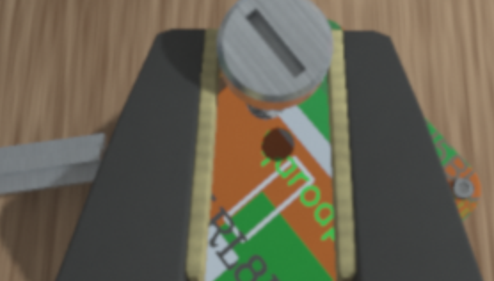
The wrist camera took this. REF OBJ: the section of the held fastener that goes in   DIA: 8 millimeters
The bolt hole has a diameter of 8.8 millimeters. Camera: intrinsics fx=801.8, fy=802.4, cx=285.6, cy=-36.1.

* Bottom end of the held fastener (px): (266,98)
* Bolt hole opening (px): (277,144)
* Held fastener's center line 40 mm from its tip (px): (273,54)
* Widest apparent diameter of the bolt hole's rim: 34 px
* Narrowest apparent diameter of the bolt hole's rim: 33 px
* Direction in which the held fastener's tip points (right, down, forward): [-0.05, 0.31, 0.95]
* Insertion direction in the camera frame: [0.05, 0.40, 0.92]
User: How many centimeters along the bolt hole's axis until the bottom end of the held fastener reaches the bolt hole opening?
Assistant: Can't tell exactly when looking along the axis: about 5.50 to 7.70 cm. A look from the side would settle it.
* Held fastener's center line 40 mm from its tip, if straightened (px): (245,28)
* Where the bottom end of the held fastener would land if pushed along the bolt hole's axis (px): (284,159)
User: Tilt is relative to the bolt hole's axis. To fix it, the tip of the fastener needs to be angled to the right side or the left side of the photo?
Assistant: It needs to be angled to the right side.
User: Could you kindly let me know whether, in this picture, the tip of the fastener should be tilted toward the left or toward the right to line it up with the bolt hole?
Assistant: The tip should be tilted toward the right.
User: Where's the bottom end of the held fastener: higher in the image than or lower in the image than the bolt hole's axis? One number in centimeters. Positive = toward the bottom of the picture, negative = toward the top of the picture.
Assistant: +0.38
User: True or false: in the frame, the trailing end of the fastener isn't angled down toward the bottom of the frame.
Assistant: False
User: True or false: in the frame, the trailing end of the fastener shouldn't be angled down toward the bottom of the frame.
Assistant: True
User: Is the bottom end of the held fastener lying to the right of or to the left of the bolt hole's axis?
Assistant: Right
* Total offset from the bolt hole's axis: 0.42 cm
